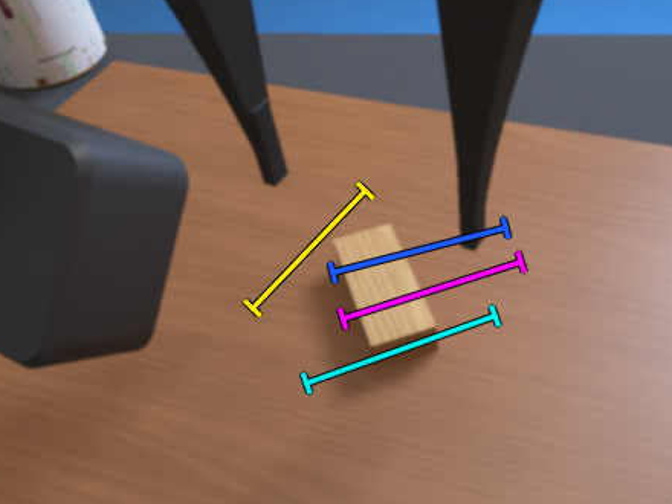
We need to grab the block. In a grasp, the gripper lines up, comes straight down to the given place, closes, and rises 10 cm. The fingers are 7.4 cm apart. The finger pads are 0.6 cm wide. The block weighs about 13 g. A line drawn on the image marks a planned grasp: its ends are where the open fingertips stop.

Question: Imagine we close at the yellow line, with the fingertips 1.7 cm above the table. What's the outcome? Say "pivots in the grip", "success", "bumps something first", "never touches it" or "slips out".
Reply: never touches it
